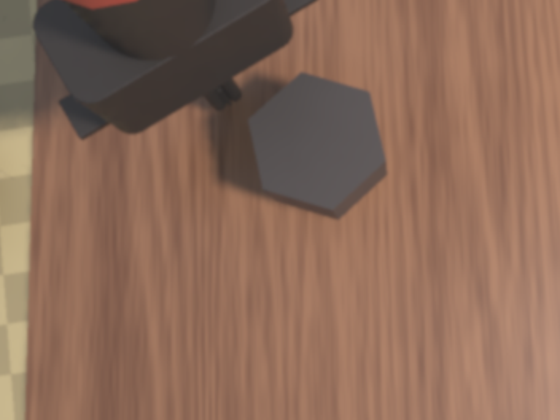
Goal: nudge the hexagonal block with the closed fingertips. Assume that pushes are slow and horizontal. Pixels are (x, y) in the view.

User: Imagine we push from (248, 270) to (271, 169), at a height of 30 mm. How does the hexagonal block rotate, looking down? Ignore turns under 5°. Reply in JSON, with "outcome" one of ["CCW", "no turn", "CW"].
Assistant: {"outcome": "CW"}
